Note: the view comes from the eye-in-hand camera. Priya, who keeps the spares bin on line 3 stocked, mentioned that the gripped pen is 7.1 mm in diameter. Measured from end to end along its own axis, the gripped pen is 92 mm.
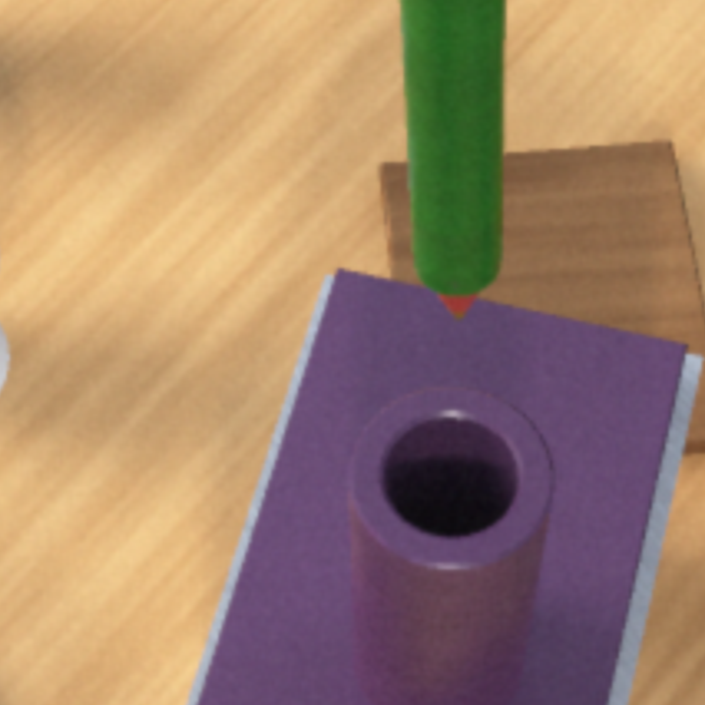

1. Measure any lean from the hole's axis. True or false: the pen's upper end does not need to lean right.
false

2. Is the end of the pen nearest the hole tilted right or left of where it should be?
right

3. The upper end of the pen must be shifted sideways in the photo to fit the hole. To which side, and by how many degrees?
Right, 2.7°

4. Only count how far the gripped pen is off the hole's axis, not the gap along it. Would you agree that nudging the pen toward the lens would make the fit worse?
No

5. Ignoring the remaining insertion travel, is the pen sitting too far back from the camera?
Yes.

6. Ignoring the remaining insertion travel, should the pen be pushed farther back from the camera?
No.
